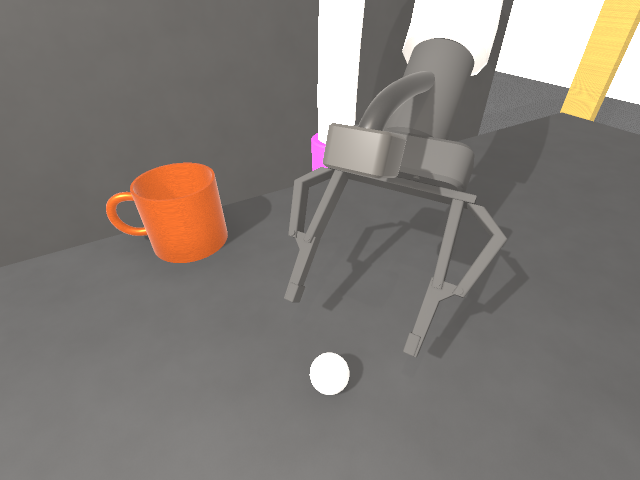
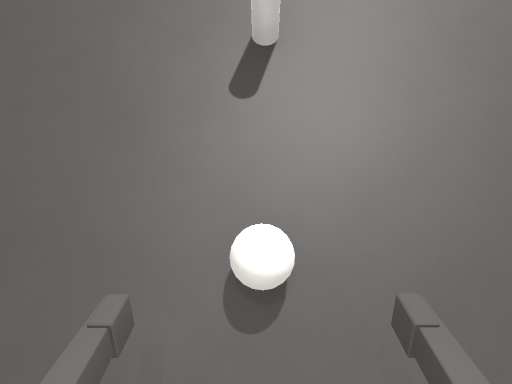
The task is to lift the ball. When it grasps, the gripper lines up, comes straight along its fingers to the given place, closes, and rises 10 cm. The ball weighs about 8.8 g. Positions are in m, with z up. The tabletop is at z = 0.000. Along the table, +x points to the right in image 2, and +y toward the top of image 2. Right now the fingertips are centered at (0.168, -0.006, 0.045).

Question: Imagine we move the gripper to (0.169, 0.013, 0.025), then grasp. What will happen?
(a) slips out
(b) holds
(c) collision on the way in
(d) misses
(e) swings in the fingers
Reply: a

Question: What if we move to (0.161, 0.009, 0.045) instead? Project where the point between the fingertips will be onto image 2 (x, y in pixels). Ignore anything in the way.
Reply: (240, 267)

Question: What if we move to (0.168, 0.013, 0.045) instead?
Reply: (261, 257)
